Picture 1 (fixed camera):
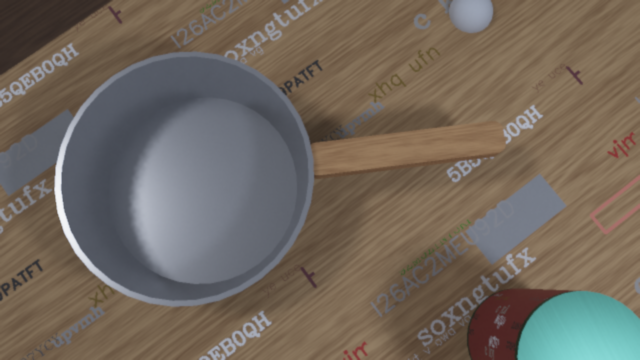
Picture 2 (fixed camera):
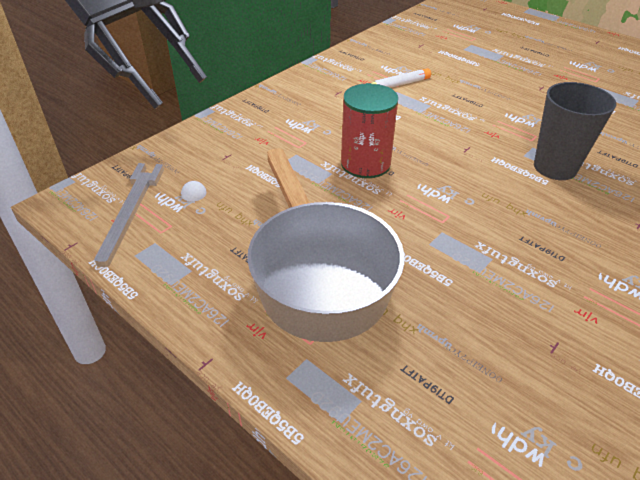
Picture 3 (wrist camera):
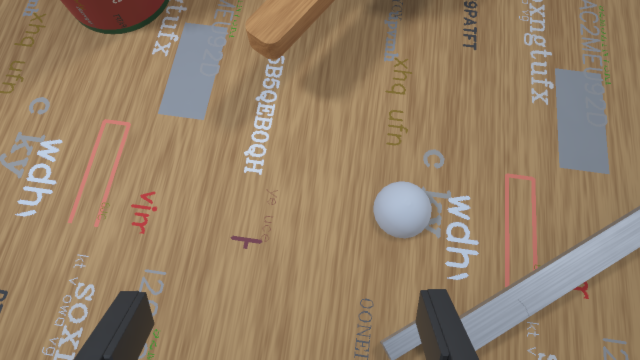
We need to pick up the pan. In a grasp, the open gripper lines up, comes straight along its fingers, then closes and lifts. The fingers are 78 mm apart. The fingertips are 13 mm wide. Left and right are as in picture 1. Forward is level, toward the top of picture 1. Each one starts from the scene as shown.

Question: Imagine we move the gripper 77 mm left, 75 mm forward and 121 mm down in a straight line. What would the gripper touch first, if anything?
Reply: The wrench

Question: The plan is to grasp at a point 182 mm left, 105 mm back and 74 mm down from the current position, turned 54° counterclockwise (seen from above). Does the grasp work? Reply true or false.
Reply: false
